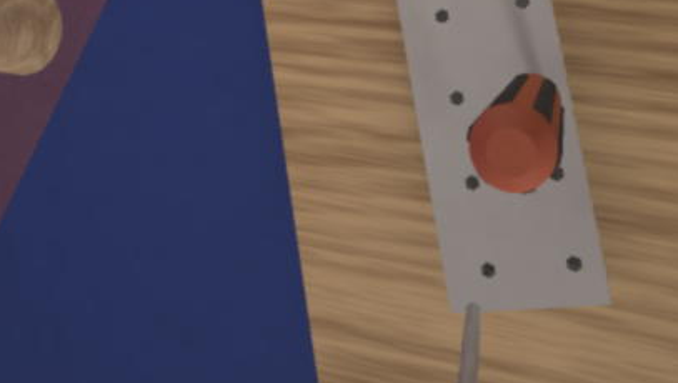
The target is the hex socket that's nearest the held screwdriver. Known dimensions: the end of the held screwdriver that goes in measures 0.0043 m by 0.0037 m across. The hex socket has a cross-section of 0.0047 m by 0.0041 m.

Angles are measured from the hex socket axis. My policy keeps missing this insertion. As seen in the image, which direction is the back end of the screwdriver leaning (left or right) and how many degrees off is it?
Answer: Right, 7 degrees
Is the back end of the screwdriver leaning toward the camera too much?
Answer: No
